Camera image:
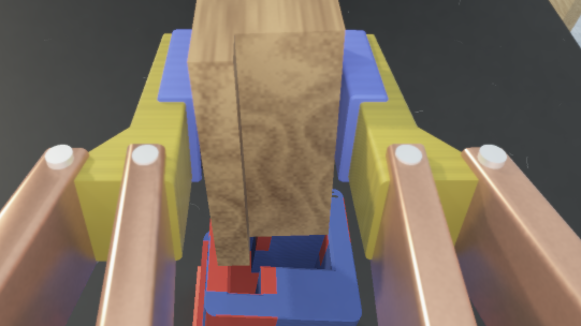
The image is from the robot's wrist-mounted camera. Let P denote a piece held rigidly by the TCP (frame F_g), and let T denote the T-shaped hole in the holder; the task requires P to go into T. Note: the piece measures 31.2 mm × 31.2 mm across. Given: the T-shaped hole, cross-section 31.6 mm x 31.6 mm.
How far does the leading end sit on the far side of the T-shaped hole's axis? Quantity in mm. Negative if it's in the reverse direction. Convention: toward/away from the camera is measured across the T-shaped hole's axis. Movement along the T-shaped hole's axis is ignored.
-2.2
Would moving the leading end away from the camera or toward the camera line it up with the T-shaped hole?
away
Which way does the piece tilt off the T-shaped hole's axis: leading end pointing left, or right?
right
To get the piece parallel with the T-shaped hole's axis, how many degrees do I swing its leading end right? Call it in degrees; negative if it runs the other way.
-8.1
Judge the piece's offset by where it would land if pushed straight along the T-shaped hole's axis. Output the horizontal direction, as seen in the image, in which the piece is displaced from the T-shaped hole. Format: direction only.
left
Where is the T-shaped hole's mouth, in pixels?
(281, 244)
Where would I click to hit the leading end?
(273, 215)
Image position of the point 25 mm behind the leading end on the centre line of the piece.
(271, 159)
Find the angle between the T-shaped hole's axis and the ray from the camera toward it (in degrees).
32.0
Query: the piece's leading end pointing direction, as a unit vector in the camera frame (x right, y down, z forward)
[0.03, 0.79, 0.61]
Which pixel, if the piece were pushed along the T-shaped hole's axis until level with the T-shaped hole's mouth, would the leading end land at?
(266, 247)
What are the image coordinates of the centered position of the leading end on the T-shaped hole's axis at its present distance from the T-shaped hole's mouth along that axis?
(289, 213)
